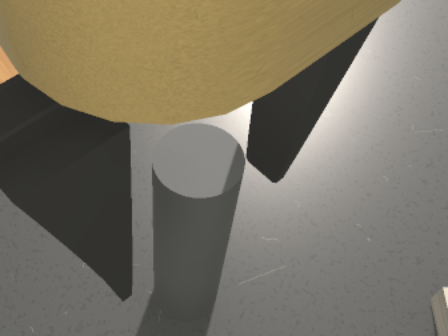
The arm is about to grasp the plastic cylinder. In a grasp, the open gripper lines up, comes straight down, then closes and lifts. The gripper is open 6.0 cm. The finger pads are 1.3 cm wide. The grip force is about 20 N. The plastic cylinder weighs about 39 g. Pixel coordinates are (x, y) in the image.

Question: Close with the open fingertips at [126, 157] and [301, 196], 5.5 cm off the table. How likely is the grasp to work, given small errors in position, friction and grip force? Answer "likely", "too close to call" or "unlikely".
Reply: unlikely
